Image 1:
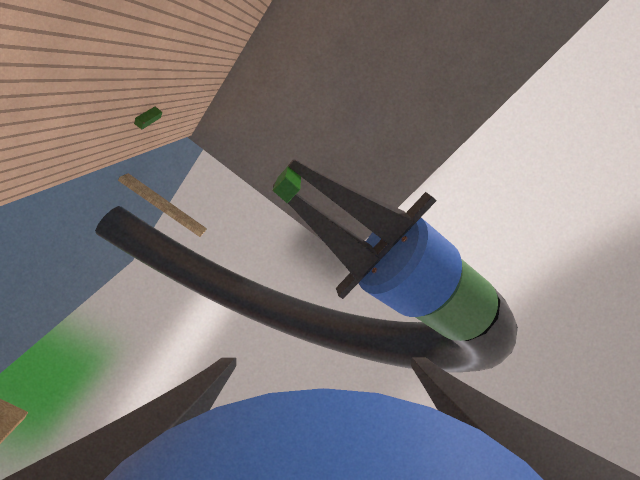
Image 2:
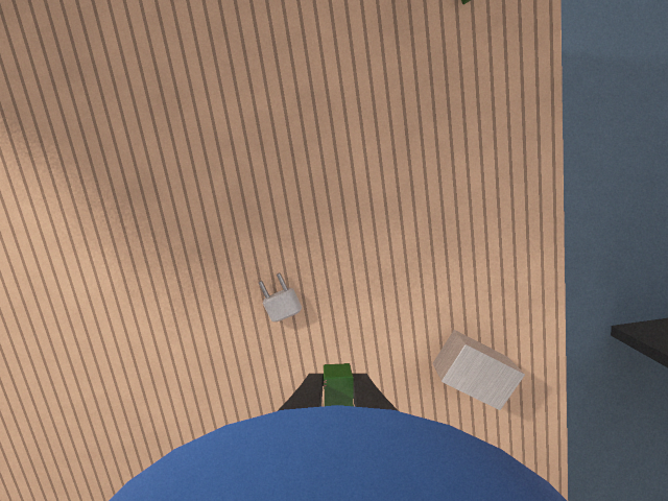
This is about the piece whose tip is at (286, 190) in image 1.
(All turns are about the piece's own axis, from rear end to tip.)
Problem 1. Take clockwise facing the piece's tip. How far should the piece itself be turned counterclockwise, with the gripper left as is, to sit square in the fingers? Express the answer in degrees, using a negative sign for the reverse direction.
+4.2
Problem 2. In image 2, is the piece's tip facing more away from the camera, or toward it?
away
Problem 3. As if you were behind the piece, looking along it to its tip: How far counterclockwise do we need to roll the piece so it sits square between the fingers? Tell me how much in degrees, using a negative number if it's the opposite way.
-4.2
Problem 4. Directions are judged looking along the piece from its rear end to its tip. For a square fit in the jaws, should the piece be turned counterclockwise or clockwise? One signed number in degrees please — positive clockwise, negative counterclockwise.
+4.2
